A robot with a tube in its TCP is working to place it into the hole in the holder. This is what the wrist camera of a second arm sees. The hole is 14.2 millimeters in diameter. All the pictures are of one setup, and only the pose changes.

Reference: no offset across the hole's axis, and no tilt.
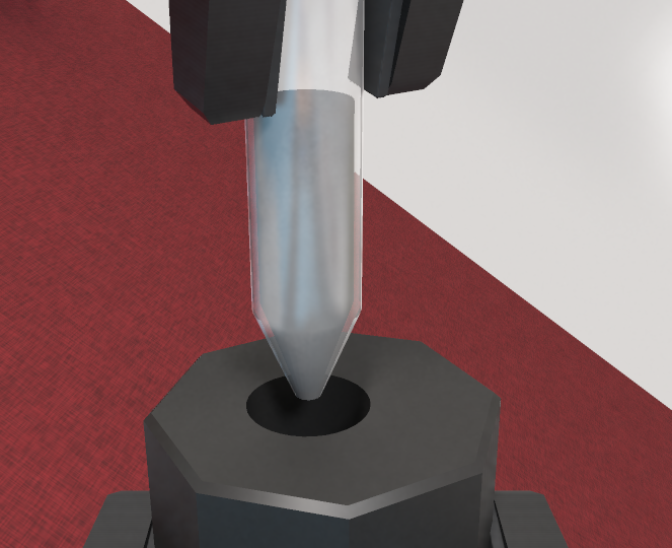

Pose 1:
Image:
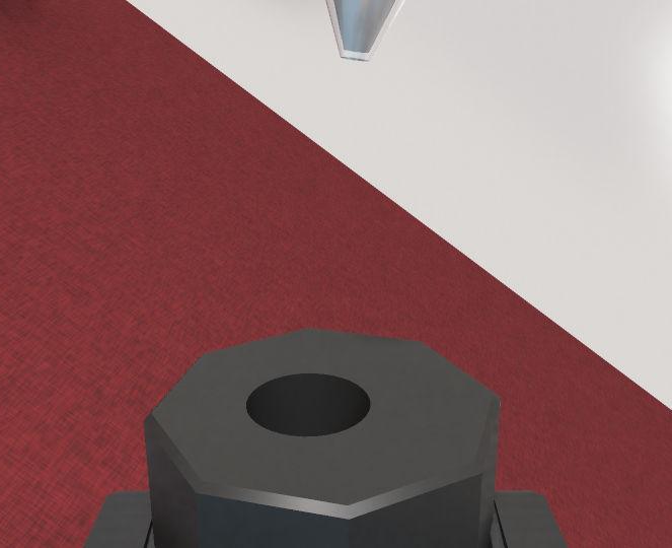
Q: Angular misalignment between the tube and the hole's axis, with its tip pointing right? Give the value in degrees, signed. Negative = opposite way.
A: -8
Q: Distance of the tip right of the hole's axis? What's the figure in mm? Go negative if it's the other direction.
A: 5
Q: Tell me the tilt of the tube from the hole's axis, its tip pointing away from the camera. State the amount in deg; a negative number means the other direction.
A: -6
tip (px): (355, 59)

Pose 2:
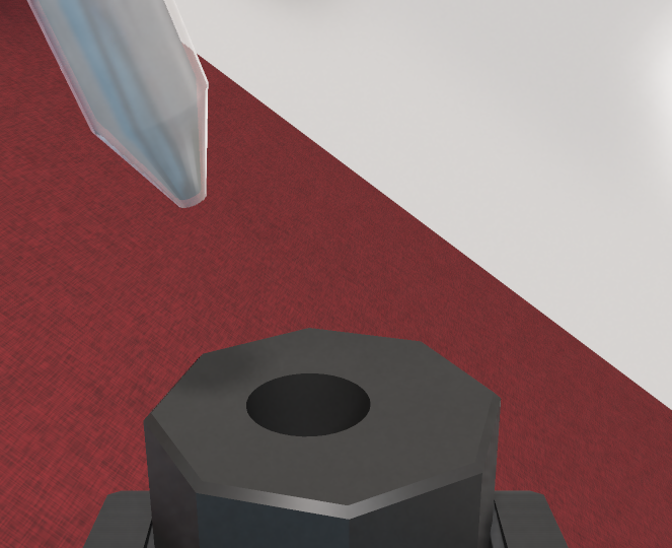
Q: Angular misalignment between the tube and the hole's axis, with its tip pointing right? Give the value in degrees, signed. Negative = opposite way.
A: 19
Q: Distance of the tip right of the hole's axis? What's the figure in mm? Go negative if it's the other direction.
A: -12
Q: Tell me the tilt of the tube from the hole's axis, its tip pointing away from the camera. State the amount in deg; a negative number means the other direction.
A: 8
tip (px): (192, 199)

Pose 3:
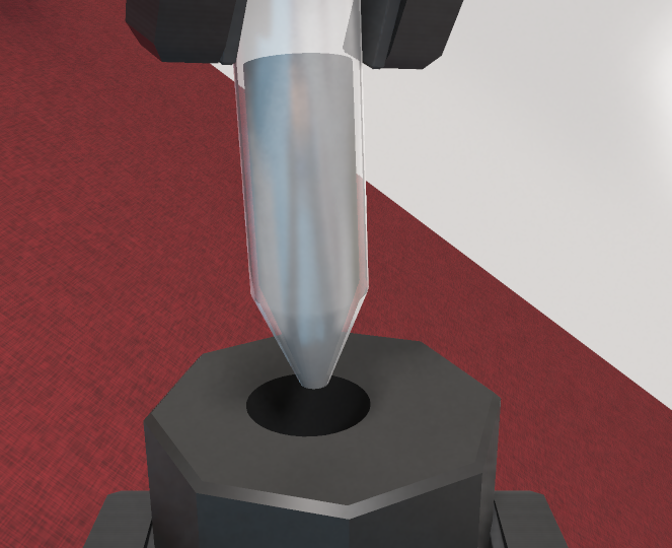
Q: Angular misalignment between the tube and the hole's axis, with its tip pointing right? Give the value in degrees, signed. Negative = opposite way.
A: 2
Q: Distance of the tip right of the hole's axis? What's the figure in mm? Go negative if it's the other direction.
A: 1
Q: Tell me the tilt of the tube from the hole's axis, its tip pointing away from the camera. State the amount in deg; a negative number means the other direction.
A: -1
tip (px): (314, 382)

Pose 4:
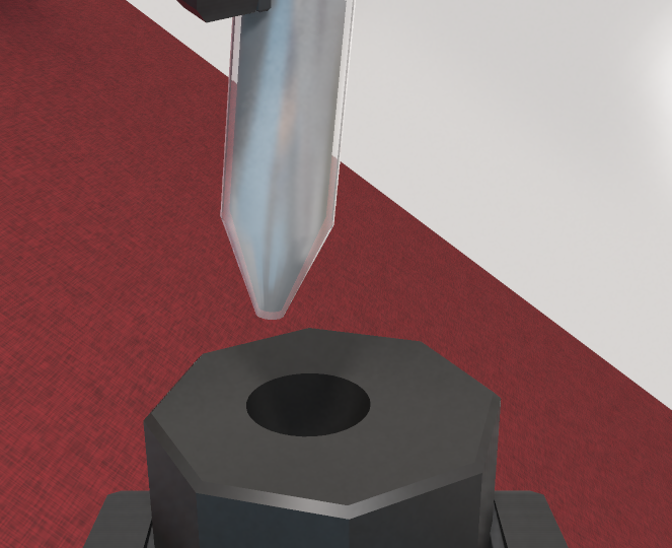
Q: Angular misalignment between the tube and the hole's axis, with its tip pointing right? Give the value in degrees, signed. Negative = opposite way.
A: -6
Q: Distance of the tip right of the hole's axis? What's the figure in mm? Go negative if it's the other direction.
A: -4
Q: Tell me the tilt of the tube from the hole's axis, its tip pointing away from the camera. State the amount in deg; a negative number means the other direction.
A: -4
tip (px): (269, 314)
